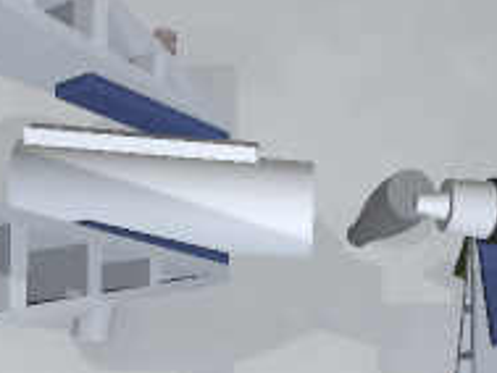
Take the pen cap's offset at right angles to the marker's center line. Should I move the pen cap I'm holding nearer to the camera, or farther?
I should move it farther.
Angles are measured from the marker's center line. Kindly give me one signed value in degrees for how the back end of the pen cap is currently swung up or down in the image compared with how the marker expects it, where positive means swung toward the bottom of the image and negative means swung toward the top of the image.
+2°
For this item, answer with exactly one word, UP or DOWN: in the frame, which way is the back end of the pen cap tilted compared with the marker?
DOWN
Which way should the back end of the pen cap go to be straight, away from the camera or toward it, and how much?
Toward the camera, 7 degrees.
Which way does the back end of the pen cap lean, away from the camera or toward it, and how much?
Away from the camera, 7 degrees.
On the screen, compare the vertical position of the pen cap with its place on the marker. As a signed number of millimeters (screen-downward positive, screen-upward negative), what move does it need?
-3.8 mm
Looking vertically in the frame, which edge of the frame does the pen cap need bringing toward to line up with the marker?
The top edge
